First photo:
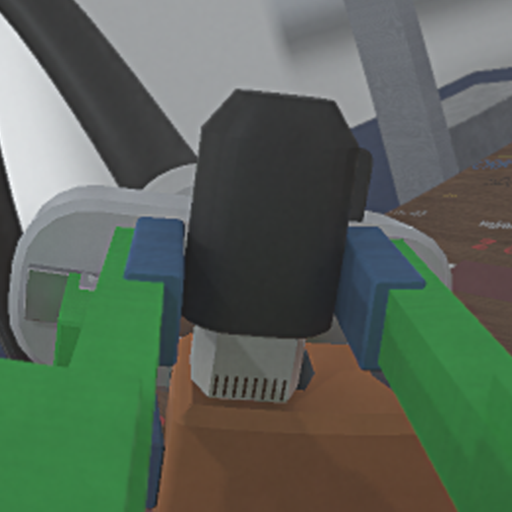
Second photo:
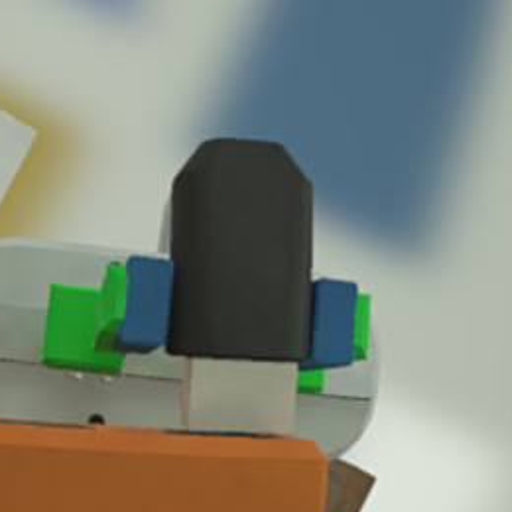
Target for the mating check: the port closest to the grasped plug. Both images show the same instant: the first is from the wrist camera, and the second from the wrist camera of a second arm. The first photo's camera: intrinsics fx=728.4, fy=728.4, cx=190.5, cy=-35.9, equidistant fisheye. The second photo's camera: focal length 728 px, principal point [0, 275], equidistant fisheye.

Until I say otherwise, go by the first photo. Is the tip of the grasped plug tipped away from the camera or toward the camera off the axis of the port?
Toward
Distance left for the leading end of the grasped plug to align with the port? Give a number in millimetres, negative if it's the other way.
-2.6
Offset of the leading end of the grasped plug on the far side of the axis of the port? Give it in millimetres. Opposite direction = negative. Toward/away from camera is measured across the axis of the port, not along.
-7.3
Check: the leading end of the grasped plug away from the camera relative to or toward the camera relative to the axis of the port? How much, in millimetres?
Toward, 7.3 mm
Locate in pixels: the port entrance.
[263, 366]
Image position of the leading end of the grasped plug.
[243, 380]
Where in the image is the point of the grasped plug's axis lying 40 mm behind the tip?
[280, 128]
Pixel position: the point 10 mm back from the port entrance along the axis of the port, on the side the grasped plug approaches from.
[272, 312]
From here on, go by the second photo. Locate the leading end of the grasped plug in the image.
[231, 428]
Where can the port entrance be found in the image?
[215, 434]
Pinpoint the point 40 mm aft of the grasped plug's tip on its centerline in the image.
[242, 177]
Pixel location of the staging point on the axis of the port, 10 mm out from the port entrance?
[219, 366]
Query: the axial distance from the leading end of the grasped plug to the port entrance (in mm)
0.7 mm
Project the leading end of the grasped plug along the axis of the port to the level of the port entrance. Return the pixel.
[230, 433]
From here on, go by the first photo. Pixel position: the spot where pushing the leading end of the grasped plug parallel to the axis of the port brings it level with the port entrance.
[242, 384]
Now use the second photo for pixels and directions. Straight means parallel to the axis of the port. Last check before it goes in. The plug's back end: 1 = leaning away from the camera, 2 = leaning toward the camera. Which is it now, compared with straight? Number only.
2
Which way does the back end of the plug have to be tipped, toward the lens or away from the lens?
Away from the lens
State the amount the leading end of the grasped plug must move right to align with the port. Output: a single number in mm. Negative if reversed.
-2.3
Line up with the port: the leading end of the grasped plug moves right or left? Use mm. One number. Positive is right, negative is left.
-2.3
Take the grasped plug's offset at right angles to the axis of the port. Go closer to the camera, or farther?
Closer.
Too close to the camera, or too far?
Too far.
